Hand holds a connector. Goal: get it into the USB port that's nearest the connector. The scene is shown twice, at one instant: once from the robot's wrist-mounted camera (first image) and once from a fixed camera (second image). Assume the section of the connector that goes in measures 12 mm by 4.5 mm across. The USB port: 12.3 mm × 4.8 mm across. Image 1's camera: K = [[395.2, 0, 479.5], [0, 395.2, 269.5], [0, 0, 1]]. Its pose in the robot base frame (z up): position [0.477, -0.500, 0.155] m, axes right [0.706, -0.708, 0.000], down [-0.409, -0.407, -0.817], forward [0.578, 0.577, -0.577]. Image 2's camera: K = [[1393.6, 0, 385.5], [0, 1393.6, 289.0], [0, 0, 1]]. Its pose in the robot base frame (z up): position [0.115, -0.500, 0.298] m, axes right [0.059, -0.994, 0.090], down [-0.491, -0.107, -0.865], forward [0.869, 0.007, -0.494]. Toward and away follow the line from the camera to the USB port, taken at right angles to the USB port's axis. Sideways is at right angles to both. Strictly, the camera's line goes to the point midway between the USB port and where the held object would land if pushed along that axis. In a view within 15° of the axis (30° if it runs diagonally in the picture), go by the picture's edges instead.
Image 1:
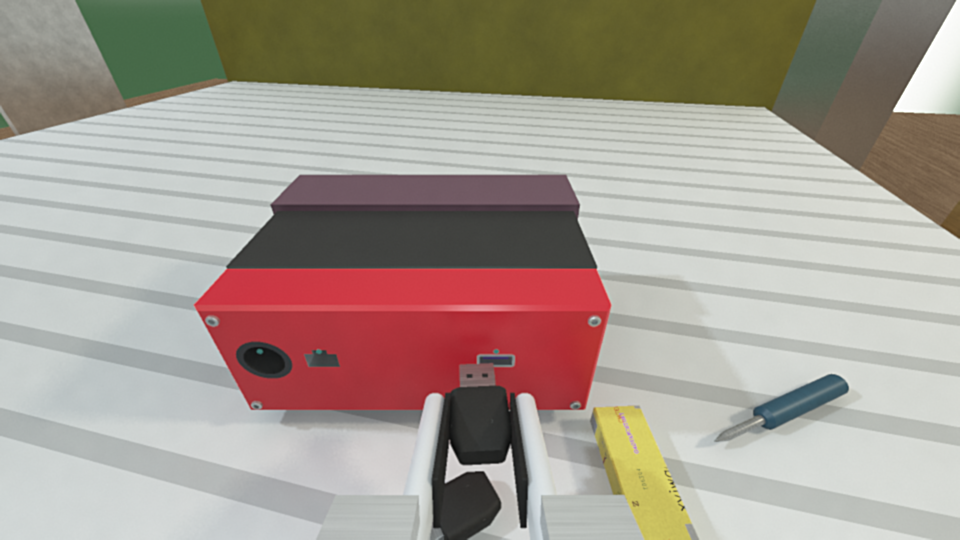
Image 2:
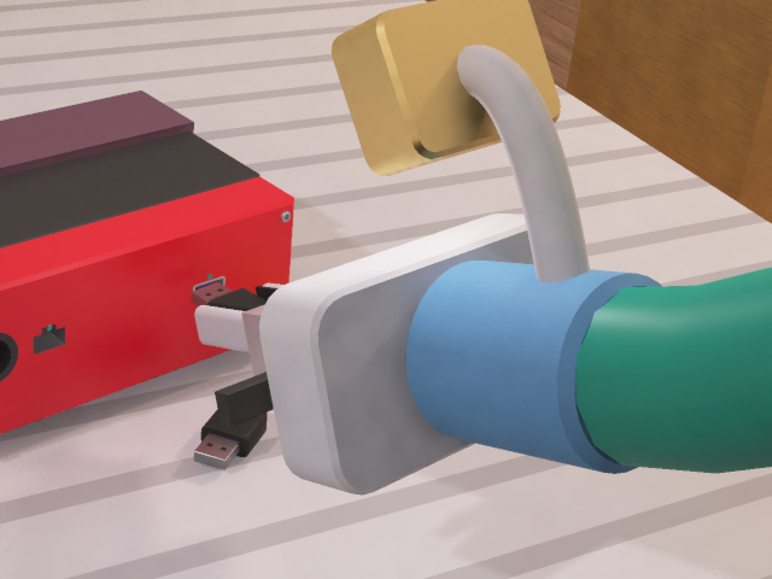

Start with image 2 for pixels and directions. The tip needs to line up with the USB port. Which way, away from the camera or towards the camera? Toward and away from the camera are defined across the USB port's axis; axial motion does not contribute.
Away

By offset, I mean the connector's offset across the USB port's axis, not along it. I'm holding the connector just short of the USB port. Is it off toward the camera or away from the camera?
It's off toward the camera.

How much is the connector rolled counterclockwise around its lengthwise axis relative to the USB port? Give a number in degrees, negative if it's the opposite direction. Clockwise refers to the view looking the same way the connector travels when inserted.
0
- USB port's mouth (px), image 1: [495, 360]
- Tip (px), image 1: [476, 367]
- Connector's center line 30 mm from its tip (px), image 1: [481, 445]
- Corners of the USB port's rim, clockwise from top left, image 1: [479, 356], [512, 356], [511, 365], [479, 365]
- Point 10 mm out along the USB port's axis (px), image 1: [496, 382]
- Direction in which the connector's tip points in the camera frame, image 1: [-0.06, -0.55, 0.84]
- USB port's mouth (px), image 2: [209, 288]
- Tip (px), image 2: [204, 291]
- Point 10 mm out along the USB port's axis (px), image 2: [225, 300]
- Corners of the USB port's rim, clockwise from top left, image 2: [195, 287], [223, 278], [222, 289], [194, 298]
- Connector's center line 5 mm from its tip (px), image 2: [213, 297]
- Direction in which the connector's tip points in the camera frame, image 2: [-0.70, -0.38, 0.60]
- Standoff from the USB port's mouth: 7.1 mm
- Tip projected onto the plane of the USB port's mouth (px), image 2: [192, 283]
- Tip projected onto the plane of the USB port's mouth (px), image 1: [476, 352]
